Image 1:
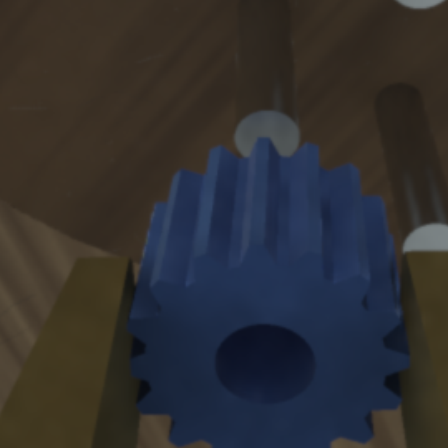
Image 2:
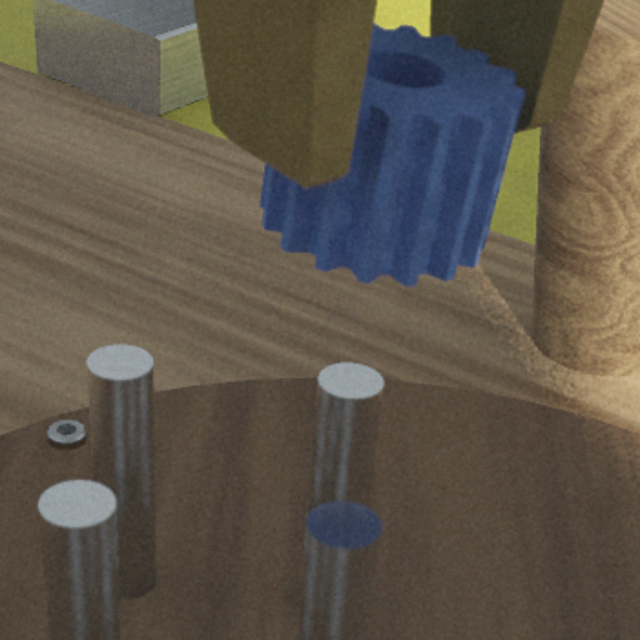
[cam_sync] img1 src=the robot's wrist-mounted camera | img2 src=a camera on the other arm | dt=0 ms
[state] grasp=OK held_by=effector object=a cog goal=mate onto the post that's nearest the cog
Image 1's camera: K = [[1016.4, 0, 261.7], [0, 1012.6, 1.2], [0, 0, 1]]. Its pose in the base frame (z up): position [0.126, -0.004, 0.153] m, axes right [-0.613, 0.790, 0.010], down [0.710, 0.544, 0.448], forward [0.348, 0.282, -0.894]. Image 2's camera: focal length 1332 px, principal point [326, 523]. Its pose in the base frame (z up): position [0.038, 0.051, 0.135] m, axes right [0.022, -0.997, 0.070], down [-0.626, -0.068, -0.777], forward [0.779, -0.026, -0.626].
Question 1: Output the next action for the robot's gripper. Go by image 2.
Tilt the cog's tail end 5° to the left, pivoting on its leading end. Shift the cog 0.8 mm to the left and 0.9 mm further from the camera. Then push it straight on.
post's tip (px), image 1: [267, 137]
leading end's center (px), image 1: [270, 243]
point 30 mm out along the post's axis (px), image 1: [271, 298]
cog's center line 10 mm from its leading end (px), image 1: [267, 301]
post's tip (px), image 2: [351, 380]
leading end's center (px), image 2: [372, 225]
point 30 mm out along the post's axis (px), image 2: [372, 163]
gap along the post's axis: 22.6 mm
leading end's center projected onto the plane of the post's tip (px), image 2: [356, 384]
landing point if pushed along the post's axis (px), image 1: [267, 130]
